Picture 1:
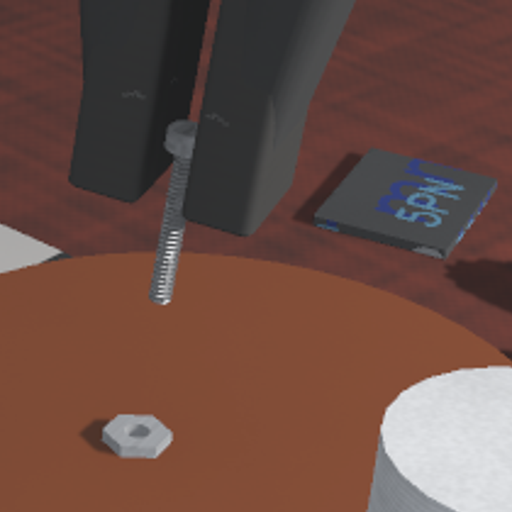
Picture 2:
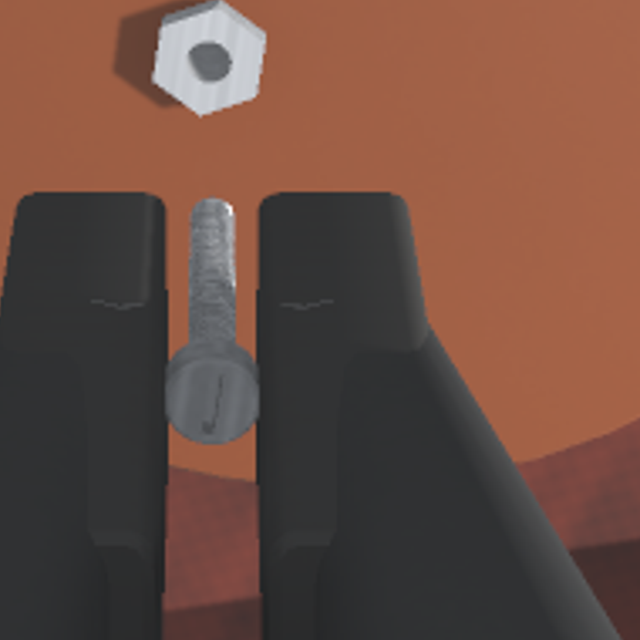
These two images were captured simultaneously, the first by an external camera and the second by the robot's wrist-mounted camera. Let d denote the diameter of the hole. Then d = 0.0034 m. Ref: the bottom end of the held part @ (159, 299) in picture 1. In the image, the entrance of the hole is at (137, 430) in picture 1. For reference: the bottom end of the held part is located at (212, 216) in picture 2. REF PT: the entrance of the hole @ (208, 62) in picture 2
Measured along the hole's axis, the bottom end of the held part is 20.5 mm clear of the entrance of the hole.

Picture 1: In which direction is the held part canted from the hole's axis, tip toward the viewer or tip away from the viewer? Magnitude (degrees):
Toward, 2°
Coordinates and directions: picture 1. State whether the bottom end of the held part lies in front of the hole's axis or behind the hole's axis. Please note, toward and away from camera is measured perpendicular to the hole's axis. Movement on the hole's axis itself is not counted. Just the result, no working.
In front
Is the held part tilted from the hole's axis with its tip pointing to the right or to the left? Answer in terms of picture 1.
Left
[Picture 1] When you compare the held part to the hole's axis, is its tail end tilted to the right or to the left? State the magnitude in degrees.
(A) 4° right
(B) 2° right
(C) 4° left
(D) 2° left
A
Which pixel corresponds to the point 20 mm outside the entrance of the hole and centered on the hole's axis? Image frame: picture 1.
(150, 296)
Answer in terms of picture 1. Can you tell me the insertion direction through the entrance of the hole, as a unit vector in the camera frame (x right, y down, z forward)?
[-0.08, 0.82, 0.57]
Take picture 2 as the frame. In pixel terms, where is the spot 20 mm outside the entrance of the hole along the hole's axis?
(188, 196)
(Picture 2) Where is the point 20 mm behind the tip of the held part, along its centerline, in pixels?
(212, 375)
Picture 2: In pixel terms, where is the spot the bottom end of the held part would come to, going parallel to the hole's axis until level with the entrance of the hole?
(230, 76)
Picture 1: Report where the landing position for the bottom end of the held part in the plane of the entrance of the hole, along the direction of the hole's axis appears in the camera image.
(146, 437)
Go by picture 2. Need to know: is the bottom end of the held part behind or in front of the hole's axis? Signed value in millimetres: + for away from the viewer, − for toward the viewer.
0.9
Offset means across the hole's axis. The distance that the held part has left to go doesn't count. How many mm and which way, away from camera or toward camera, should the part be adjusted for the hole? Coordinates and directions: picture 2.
0.9 mm toward the camera.
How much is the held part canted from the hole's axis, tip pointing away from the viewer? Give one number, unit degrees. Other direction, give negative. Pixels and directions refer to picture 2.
3
